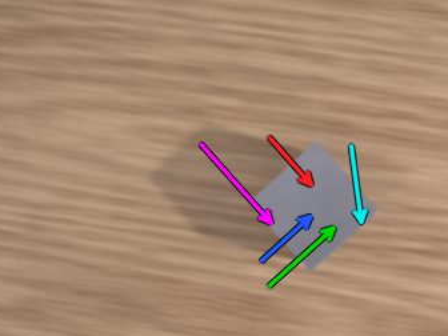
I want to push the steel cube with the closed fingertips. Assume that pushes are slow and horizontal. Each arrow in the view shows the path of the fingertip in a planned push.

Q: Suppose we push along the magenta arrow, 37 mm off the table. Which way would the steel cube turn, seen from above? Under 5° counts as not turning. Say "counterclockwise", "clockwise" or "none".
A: counterclockwise
